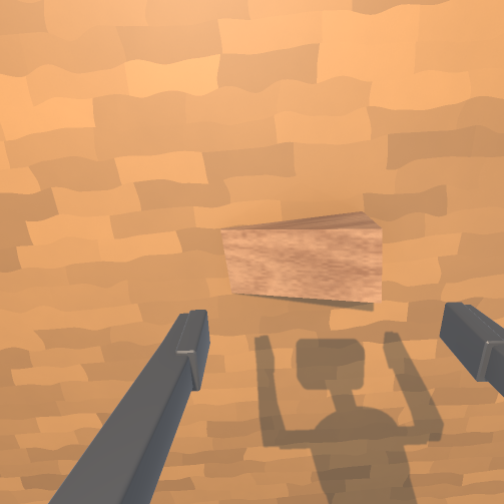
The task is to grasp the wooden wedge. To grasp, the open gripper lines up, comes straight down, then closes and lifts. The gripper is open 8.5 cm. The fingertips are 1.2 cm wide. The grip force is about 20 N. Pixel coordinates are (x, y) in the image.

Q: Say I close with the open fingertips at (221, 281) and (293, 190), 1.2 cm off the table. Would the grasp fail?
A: Yes
